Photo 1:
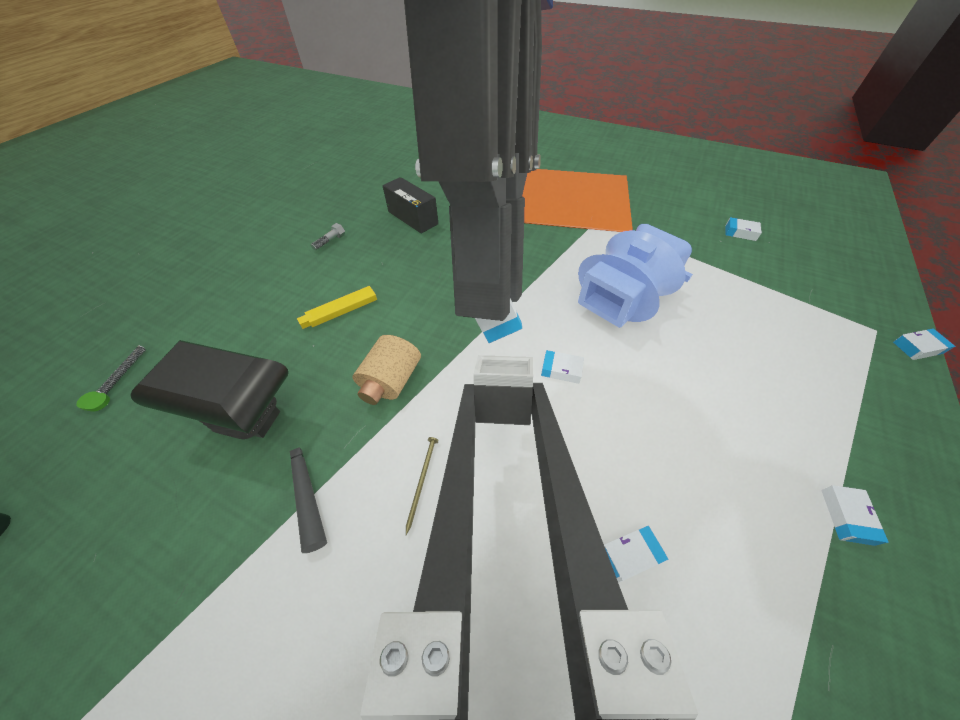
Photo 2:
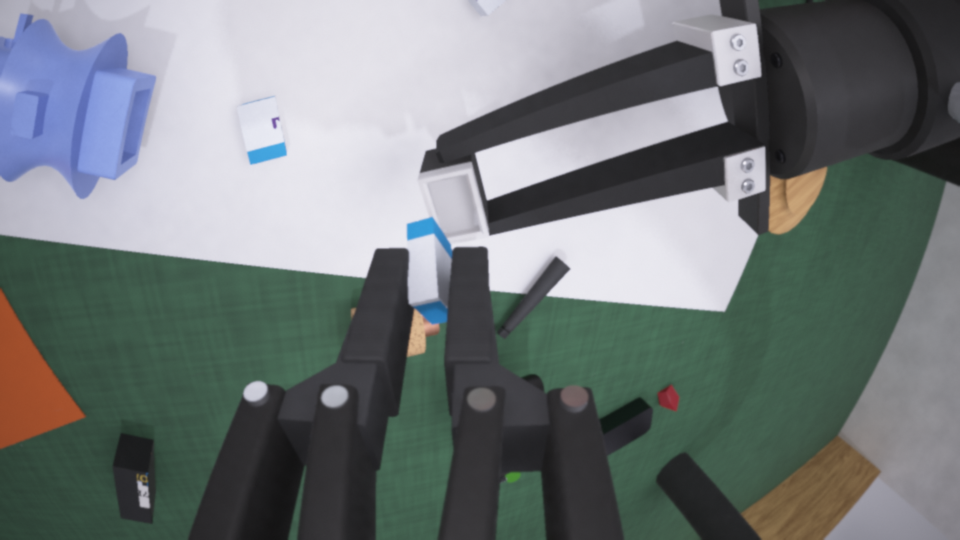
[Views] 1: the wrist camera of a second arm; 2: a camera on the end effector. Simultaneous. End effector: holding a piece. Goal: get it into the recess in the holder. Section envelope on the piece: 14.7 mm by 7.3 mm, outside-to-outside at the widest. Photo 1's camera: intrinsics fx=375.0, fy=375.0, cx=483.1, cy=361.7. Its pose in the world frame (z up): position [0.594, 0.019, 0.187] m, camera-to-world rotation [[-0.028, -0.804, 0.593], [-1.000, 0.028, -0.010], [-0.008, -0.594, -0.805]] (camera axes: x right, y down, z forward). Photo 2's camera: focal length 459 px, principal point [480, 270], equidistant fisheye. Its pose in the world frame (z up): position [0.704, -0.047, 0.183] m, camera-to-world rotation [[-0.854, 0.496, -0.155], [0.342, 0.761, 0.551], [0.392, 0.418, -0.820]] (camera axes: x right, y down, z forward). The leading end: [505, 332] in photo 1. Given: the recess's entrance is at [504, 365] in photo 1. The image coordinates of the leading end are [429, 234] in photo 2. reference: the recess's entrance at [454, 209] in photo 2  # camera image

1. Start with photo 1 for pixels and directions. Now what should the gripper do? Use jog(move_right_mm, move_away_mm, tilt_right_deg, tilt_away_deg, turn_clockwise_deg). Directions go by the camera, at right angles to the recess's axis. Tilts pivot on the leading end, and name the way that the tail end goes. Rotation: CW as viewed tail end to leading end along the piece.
jog(-0.4, -6.3, 26, -1, 5)

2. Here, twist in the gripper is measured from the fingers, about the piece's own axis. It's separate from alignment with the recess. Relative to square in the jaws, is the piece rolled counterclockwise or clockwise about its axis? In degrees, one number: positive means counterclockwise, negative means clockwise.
15.4

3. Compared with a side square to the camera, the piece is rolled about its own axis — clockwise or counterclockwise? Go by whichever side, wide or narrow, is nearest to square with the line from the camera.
clockwise
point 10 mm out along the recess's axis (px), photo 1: [504, 342]
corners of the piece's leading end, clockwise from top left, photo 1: [489, 336], [521, 322], [522, 329], [488, 344]
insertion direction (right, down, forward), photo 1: [0.02, 0.87, 0.49]
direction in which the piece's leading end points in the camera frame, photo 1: [0.45, 0.80, 0.40]
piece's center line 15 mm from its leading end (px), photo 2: [432, 283]
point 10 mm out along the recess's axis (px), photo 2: [452, 227]
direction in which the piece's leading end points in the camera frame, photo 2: [-0.11, -0.87, 0.49]
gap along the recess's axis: 11.3 mm
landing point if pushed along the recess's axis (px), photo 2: [433, 213]
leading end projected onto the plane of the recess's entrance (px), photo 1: [505, 357]

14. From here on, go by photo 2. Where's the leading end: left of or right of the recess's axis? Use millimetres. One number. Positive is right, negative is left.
-5.9

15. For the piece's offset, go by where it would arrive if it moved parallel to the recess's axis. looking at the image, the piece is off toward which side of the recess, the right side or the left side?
the left side

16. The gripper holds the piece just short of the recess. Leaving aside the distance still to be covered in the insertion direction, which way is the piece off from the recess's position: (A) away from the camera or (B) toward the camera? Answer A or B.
A
